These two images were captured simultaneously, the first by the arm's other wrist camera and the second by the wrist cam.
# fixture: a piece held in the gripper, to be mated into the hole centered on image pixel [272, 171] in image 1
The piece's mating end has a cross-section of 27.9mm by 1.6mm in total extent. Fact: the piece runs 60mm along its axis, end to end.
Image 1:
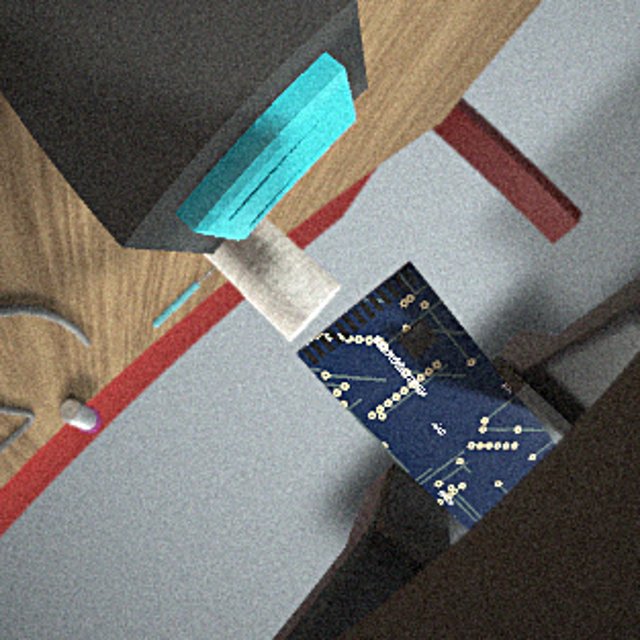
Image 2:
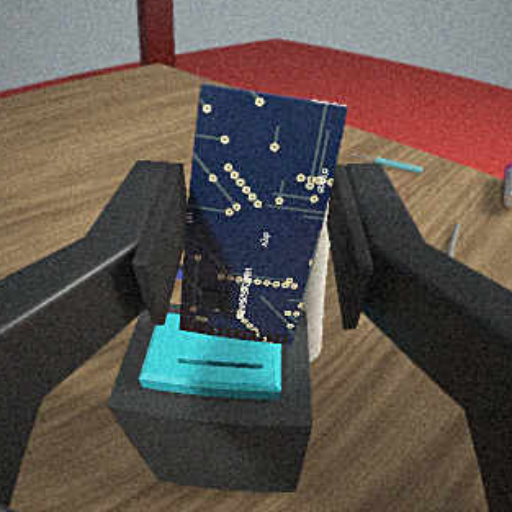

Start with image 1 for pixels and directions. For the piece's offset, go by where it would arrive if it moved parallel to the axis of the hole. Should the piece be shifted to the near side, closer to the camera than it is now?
No
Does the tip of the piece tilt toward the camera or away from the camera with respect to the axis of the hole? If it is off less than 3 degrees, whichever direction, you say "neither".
Toward
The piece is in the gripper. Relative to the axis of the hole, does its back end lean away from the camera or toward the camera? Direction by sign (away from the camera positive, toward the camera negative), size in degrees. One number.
9
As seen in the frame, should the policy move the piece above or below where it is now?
Above
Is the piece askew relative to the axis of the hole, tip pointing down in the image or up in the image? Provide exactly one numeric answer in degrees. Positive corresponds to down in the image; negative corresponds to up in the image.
-8
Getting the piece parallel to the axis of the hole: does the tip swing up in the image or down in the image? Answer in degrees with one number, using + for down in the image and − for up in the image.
8
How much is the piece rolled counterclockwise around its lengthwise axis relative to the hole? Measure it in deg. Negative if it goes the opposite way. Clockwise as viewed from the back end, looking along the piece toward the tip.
1
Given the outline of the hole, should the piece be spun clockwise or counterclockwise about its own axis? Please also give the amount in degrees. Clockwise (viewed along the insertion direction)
Clockwise, 1 degree
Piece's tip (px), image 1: (352, 307)
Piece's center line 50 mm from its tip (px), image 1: (501, 476)
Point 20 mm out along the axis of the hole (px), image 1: (337, 232)
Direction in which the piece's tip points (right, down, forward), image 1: [-0.61, -0.76, -0.21]
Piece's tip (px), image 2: (235, 337)
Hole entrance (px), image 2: (219, 363)
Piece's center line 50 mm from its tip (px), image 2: (266, 147)
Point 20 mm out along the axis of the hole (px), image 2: (214, 327)
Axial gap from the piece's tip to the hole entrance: 33.2 mm
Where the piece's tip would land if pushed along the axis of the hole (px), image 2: (241, 398)
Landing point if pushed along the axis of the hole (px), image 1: (229, 190)
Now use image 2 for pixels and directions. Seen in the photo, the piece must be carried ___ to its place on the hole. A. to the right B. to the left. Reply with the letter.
B
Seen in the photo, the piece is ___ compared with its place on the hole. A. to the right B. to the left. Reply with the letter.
A
